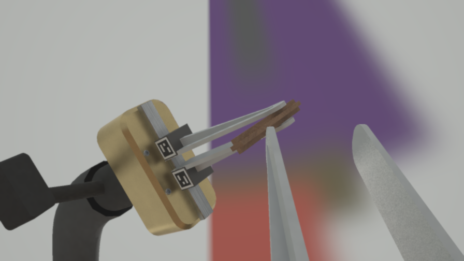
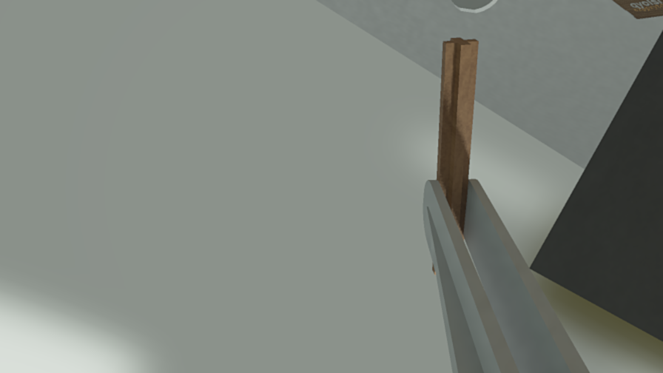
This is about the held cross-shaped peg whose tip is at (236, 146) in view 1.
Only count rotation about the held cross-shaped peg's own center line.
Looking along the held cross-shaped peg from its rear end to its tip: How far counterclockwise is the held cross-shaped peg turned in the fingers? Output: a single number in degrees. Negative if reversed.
-6
